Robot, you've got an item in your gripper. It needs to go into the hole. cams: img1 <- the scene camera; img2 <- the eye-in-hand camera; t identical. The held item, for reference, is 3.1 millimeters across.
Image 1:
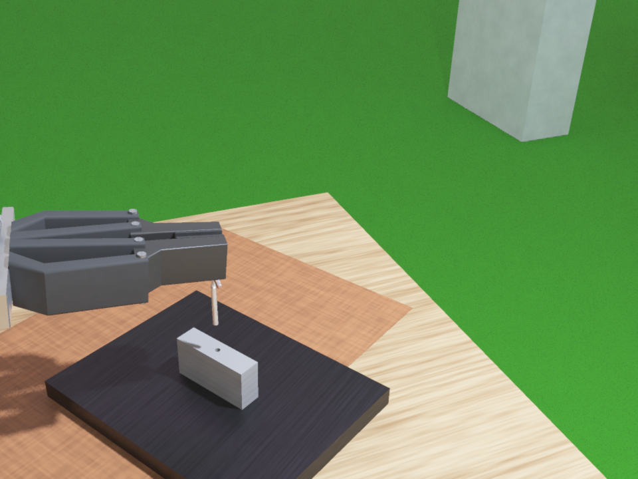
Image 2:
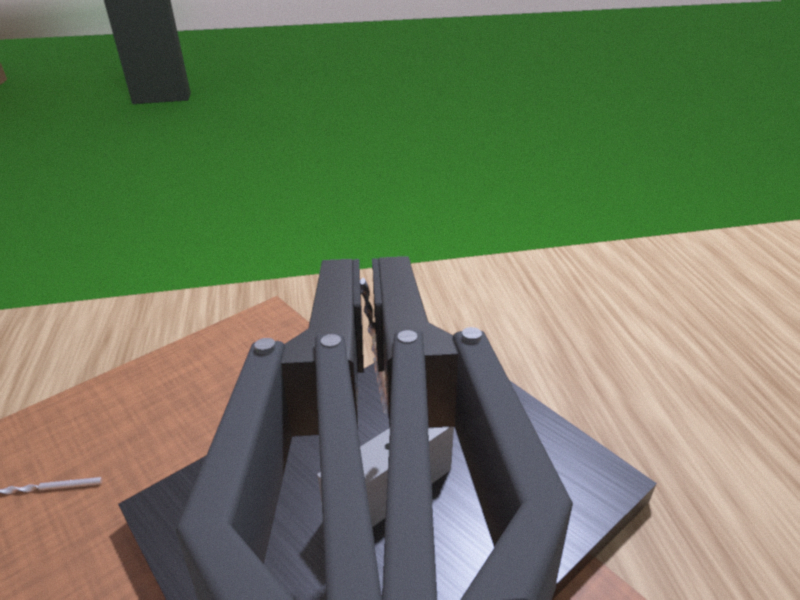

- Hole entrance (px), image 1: (217, 350)
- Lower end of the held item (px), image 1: (215, 324)
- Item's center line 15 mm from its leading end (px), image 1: (214, 302)
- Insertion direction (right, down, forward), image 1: [-0.03, 0.86, 0.50]
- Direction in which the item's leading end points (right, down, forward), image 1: [0.00, 0.91, 0.41]
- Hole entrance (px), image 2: (388, 446)
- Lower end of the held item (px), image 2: (387, 411)
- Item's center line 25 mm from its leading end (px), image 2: (377, 358)
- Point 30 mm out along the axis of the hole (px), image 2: (386, 387)
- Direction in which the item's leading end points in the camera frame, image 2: [0.12, 0.80, 0.59]
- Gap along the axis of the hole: 19 mm
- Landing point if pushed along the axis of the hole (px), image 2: (389, 447)
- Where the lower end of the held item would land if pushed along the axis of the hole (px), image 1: (216, 350)
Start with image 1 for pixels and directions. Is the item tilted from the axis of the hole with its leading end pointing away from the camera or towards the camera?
Towards
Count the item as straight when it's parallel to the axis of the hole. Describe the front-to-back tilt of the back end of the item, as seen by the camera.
Leaning away from the camera
